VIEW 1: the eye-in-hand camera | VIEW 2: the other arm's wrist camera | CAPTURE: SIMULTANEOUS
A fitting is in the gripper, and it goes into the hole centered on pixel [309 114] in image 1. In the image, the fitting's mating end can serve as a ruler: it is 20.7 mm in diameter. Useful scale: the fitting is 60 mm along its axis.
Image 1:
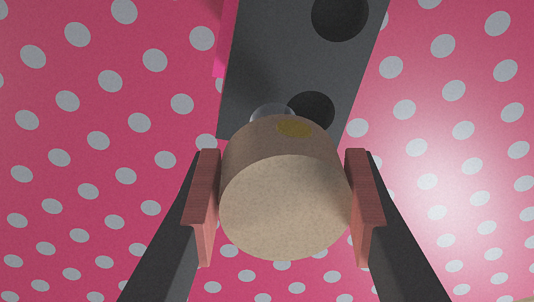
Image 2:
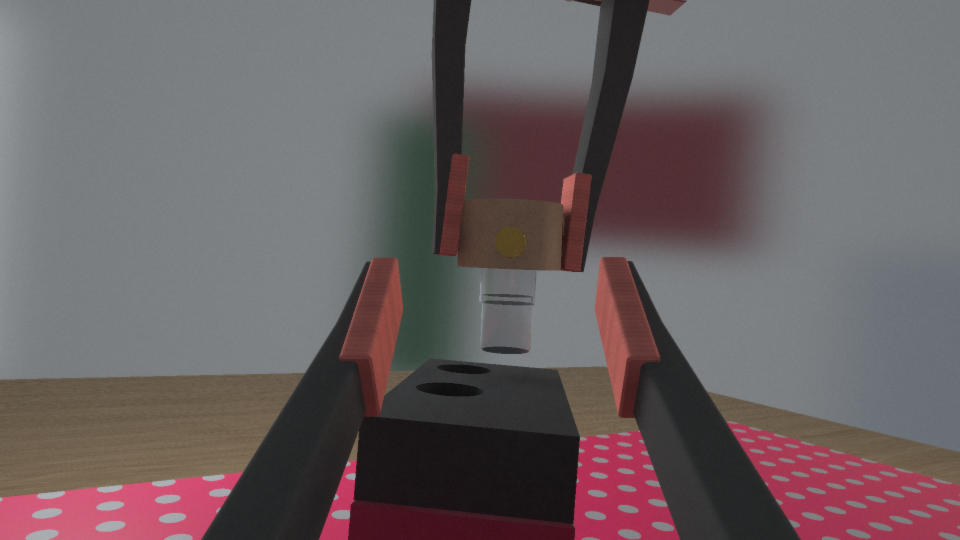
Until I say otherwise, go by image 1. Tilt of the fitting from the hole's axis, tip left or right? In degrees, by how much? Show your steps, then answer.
Tip at [273, 123]
50 mm back along its center line: [283, 192]
If it were straight, that would be at [277, 195]
The difference has a component of 6.4 px right
At about 2.99 px/mm, that's 6.4 / 2.99 = 2.1 mm
Its back end leans asin(2.1 / 50) = 2° that way, so its tip points left
So: left, 2 degrees
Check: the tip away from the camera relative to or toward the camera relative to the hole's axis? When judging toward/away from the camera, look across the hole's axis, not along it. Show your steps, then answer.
Image 1: tip at [273, 123], hole at [309, 114]
Image 2: tip at [505, 350], hole at [464, 368]
Let g be the gap along the axis, d the offset away from image 1's camera, and s the offset to the right in image 1
s ≈ -16.2 mm
In image 1 it looks 0.6 mm out along the axis: 0.48 g + 0.88 d + 0.07 s = 0.6
In image 2 it looks 8.8 mm out along the axis: 0.99 g + 0.15 d - 0.04 s = 8.8
Solving: g = 8.7 mm, d = -2.7 mm
So: toward
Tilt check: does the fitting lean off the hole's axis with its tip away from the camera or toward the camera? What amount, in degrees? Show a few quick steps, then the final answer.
Tip at [273, 123]
50 mm back along its center line: [283, 192]
If it were straight, that would be at [277, 195]
The difference has a component of 2.2 px toward the camera
At about 2.37 px/mm, that's 2.2 / 2.37 = 0.9 mm
Its back end leans asin(0.9 / 50) = 1° that way, so its tip points away from the camera
So: away, 1 degree
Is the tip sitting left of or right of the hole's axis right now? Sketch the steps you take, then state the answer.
Tip at [273, 123], hole at [309, 114]
Gap along the axis ≈ 8.7 mm
Pushed straight in, it lands at [272, 113]
Its miss has a component of 36.5 px left
Scale that way ≈ 2.25 px/mm
Offset = 36.5 / 2.25 = 16.2 mm
So: left
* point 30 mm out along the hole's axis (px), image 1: [317, 150]
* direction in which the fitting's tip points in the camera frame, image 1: [-0.06, -0.53, 0.85]
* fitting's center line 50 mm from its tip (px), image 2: [510, 229]
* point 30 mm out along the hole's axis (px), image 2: [469, 295]
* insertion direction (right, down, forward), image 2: [-0.08, 1.00, -0.01]
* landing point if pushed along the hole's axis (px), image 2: [503, 371]
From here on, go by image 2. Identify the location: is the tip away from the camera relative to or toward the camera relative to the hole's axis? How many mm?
away, 2.3 mm
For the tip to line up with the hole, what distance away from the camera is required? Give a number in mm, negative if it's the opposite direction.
-2.3
